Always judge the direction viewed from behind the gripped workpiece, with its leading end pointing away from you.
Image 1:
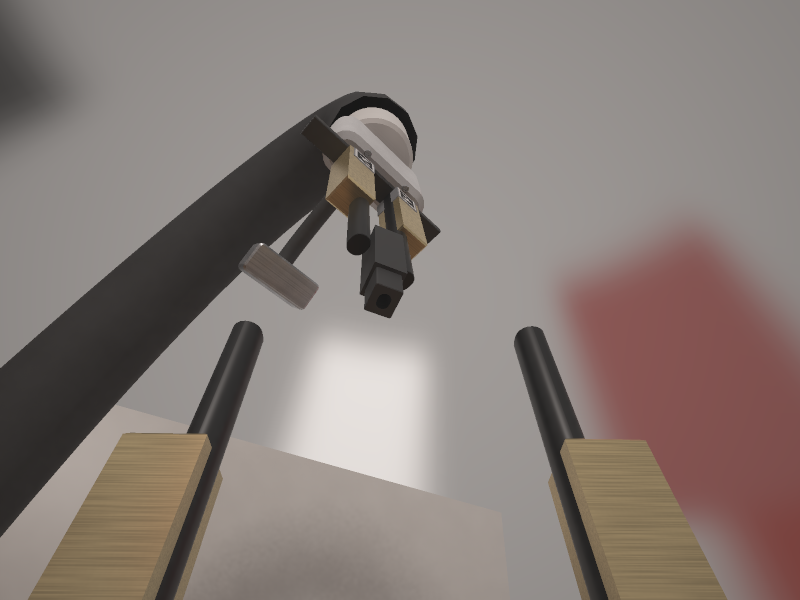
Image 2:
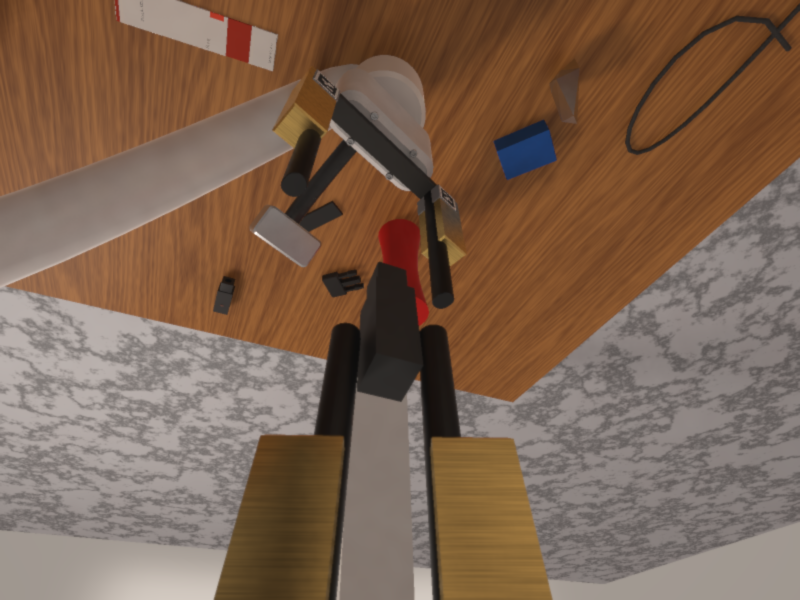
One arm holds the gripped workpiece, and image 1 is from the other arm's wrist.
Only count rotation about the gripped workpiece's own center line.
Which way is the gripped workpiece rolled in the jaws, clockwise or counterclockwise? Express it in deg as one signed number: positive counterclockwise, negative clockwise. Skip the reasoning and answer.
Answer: -20
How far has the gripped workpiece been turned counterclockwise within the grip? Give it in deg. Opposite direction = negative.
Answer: -20
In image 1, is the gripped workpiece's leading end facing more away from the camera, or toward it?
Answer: toward
